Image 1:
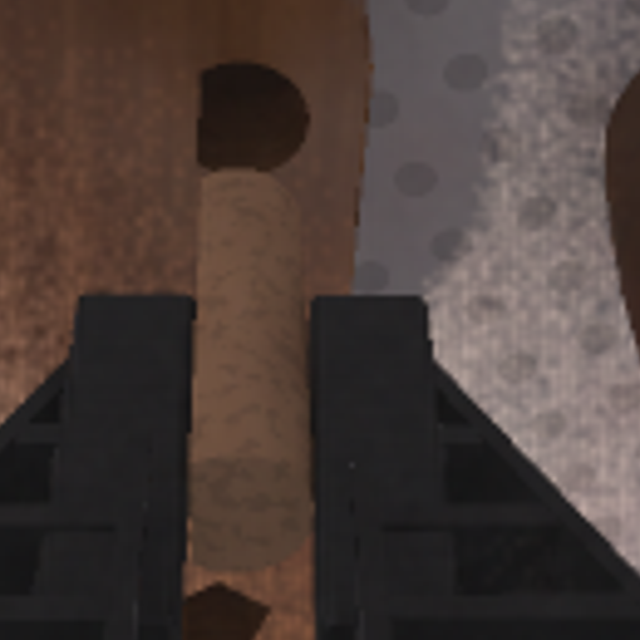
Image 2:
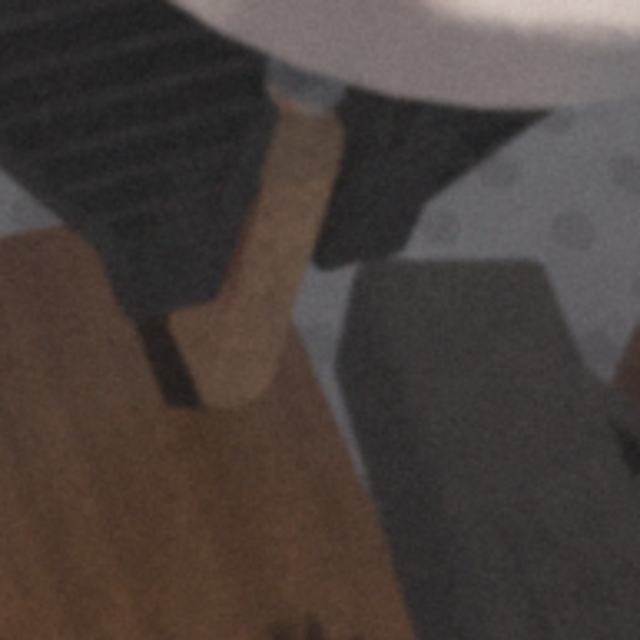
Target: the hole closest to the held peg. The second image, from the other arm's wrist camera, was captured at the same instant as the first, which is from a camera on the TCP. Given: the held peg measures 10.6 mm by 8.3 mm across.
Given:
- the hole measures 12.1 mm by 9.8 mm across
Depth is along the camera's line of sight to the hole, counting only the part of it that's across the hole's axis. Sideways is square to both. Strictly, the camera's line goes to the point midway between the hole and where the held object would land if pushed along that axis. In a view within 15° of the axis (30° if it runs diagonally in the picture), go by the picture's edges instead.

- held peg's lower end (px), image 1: (237, 221)
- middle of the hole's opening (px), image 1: (240, 120)
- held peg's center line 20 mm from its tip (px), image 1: (236, 372)
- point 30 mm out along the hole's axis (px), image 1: (236, 346)
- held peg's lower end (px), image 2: (217, 355)
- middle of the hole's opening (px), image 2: (185, 351)
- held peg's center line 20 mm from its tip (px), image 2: (250, 233)
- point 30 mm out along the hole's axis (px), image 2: (235, 182)
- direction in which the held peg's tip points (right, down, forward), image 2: [-0.02, 0.65, 0.76]
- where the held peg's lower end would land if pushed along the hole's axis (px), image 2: (204, 397)
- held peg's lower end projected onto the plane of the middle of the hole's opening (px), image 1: (238, 166)
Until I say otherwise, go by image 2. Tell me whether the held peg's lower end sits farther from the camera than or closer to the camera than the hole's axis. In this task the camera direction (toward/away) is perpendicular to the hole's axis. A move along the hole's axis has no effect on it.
closer
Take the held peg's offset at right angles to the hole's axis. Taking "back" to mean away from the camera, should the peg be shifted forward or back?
back
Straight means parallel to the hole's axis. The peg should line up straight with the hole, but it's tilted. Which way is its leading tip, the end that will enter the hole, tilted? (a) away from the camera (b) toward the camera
b
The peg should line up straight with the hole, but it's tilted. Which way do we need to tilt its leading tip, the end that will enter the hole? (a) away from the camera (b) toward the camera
a
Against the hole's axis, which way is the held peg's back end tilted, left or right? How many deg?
1.1° left
